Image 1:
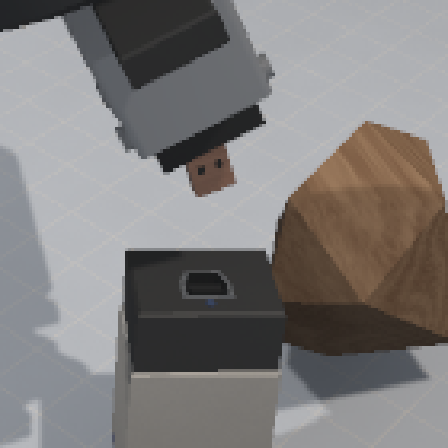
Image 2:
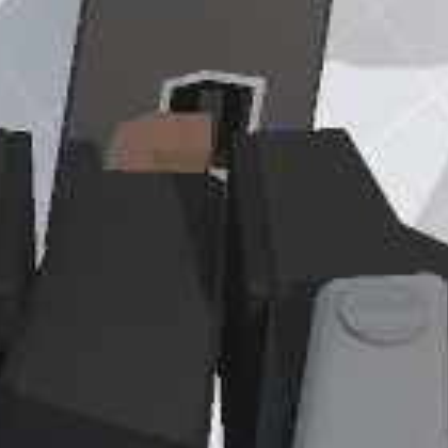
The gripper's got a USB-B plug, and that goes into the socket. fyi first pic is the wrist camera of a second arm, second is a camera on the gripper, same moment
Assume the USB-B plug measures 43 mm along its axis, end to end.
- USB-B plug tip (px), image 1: (211, 183)
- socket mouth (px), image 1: (205, 284)
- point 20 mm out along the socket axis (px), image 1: (214, 199)
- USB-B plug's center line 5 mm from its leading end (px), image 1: (205, 162)
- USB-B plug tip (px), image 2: (164, 155)
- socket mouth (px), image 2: (207, 124)
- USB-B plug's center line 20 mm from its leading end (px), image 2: (135, 295)
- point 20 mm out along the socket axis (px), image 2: (212, 160)
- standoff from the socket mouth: 21.3 mm
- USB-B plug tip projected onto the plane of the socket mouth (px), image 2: (167, 117)
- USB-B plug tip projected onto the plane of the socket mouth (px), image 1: (203, 273)
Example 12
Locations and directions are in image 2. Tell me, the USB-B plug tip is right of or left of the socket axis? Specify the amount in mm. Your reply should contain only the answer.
3.8 mm left
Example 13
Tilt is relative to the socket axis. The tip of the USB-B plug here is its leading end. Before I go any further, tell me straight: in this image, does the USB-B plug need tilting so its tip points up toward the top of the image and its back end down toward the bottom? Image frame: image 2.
No
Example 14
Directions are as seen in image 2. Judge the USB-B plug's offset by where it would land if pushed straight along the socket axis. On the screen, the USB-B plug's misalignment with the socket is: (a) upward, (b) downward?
(a) upward
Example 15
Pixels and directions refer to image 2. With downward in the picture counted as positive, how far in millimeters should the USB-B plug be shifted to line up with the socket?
+0.6 mm
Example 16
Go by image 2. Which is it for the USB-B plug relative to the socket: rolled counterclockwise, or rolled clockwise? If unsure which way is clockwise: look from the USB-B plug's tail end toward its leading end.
counterclockwise
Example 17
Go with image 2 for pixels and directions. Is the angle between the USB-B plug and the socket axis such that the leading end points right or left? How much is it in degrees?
5° right
